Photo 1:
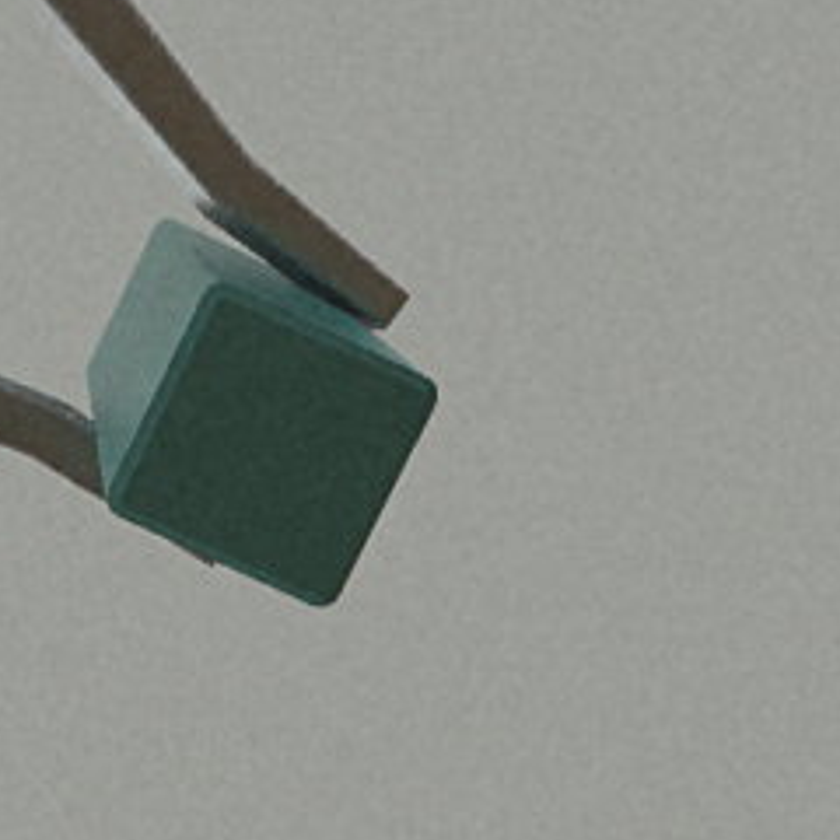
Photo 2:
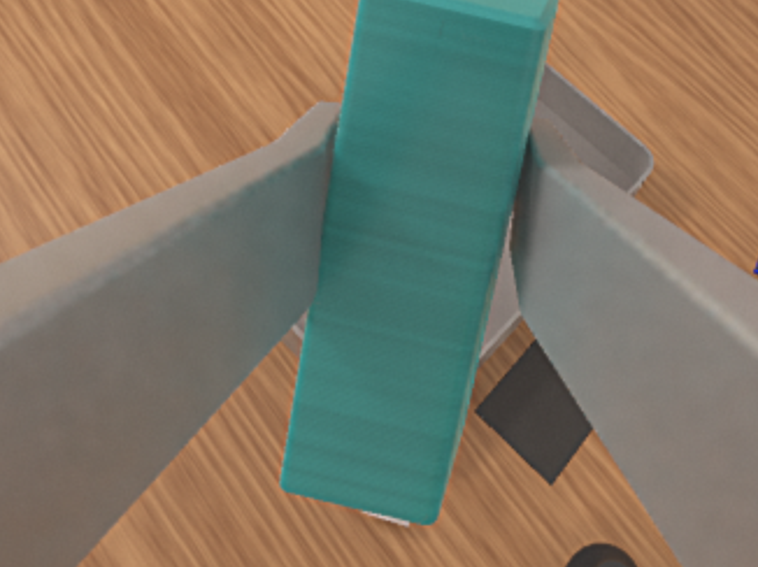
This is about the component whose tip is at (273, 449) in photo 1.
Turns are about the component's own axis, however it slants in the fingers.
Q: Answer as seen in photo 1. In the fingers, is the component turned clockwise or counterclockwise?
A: counterclockwise

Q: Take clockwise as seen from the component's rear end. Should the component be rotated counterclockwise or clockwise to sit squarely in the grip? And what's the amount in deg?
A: 11° counterclockwise

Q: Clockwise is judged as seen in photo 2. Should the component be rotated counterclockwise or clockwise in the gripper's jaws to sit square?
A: counterclockwise

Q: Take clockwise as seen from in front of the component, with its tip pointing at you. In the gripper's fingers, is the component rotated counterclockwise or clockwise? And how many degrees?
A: 11° counterclockwise
